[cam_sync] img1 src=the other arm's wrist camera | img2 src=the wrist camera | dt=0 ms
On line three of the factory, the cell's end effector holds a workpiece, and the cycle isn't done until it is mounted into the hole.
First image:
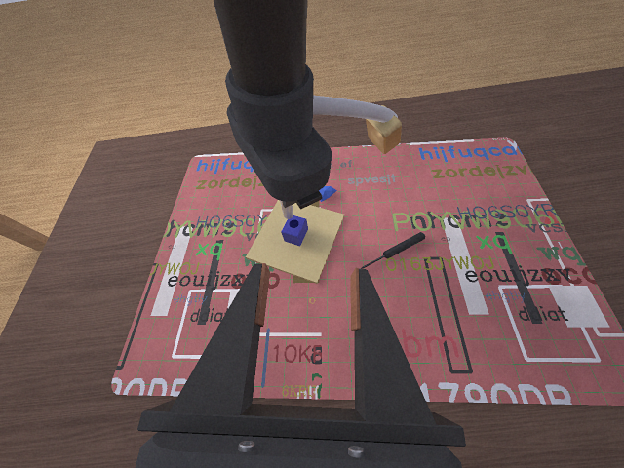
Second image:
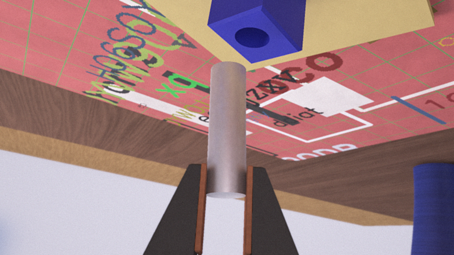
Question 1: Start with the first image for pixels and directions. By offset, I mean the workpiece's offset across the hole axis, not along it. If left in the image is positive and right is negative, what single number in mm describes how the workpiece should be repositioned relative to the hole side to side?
-3.7 mm
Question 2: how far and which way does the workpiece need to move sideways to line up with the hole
3.7 mm right
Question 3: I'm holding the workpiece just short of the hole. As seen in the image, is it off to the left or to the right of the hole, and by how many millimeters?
To the left, 3.7 mm
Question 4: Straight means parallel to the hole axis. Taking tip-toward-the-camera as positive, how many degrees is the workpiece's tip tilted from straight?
-6 degrees
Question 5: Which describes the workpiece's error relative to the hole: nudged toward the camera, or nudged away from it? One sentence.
It's nudged away from the camera.
